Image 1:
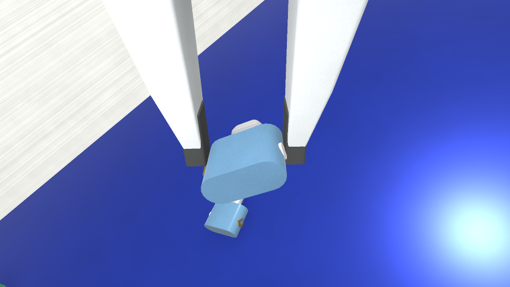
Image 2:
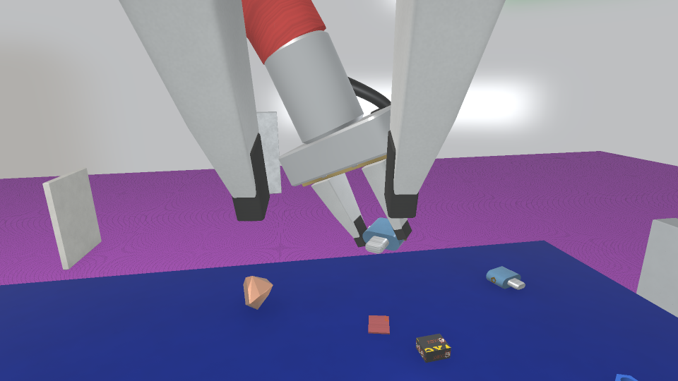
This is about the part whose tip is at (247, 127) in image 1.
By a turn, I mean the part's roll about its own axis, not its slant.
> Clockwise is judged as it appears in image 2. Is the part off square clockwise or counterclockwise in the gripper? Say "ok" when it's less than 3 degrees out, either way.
clockwise
